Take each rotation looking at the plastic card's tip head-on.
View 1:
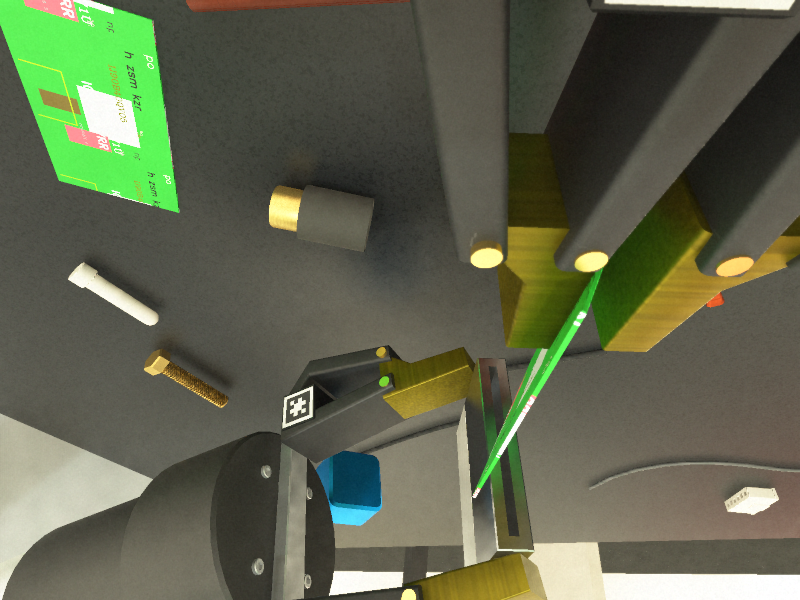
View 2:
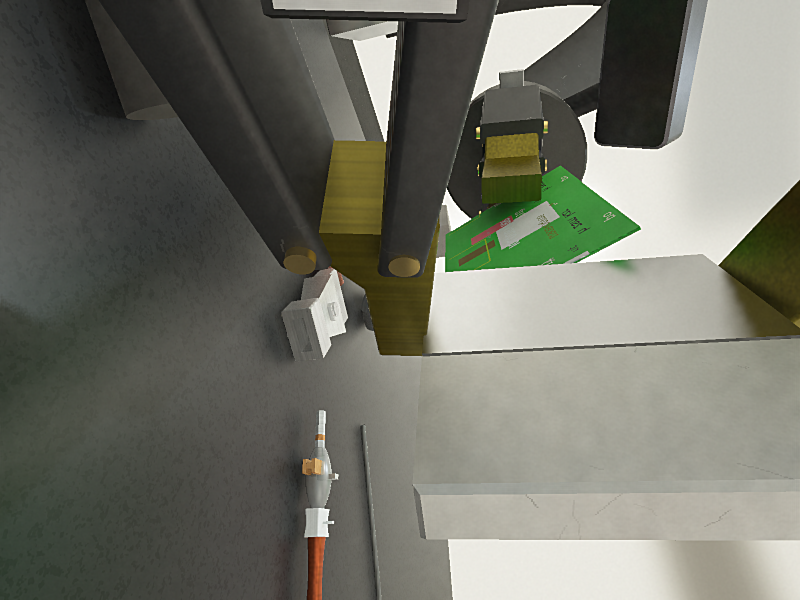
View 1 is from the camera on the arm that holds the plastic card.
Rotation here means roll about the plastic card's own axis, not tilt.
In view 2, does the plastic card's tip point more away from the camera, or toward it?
Toward

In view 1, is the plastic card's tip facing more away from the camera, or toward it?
Away

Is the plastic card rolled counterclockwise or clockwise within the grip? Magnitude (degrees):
27 degrees counterclockwise
